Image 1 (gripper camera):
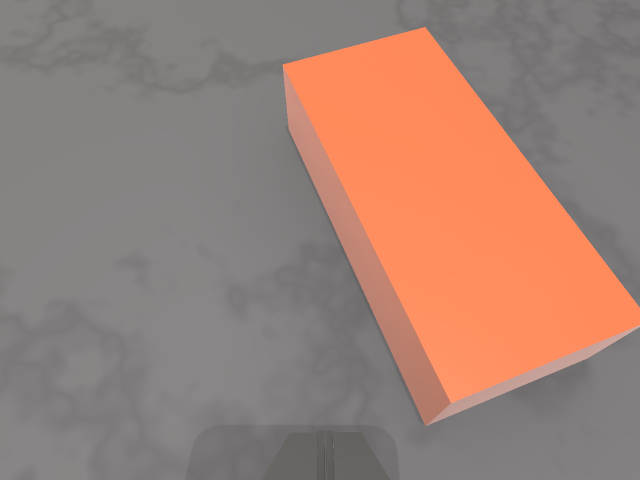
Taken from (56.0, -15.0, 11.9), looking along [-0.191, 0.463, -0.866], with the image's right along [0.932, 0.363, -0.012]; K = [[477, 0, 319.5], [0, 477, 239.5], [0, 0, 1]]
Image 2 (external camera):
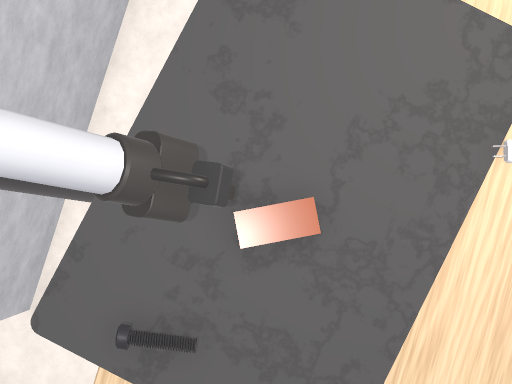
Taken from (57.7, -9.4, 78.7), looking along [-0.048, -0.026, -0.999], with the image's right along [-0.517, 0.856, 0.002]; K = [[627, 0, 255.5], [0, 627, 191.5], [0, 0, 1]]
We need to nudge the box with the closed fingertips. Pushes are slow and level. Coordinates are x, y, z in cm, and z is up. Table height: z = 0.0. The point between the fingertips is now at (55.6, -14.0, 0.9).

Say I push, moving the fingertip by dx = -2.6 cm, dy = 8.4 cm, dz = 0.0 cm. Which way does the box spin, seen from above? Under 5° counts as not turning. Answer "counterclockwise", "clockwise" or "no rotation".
clockwise
